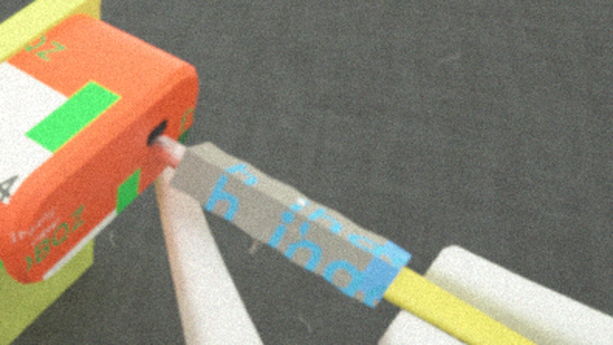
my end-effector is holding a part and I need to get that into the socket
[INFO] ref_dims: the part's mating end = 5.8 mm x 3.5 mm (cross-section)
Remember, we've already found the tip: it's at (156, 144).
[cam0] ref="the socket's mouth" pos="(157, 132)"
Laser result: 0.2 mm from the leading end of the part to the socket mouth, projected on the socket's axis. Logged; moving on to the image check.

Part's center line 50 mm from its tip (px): (425, 299)
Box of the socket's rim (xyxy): [146, 118, 167, 146]
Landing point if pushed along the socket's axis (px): (155, 144)

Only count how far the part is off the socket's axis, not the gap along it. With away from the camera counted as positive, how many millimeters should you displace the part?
-2.3 mm

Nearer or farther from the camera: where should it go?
nearer

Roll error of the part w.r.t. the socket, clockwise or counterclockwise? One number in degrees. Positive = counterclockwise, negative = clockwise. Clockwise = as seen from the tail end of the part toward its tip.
-31.0

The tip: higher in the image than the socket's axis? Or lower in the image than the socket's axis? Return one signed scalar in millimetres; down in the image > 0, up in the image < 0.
+2.0

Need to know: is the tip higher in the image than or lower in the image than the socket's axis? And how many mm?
Lower, 2.0 mm

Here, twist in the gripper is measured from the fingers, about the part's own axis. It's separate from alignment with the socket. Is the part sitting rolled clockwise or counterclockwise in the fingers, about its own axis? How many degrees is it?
Clockwise, 31.0°
